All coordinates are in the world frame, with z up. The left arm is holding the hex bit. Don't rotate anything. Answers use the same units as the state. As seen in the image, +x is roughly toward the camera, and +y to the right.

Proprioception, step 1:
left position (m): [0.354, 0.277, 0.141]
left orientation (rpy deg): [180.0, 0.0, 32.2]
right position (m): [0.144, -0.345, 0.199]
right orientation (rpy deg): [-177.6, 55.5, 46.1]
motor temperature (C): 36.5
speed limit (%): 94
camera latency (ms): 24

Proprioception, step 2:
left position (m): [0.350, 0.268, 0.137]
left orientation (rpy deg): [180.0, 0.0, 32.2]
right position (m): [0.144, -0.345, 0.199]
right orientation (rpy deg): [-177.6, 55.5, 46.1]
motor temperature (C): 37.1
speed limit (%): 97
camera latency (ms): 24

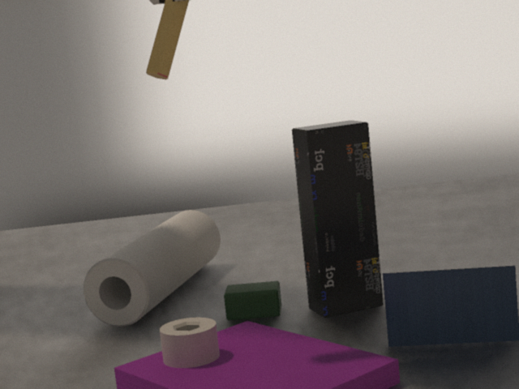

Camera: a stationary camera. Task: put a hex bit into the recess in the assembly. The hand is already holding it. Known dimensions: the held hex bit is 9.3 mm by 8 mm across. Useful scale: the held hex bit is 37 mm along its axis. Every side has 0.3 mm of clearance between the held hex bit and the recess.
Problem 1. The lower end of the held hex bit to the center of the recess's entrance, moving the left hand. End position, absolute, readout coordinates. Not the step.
[0.355, 0.269, 0.046]
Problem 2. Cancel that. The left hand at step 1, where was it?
[0.354, 0.277, 0.141]
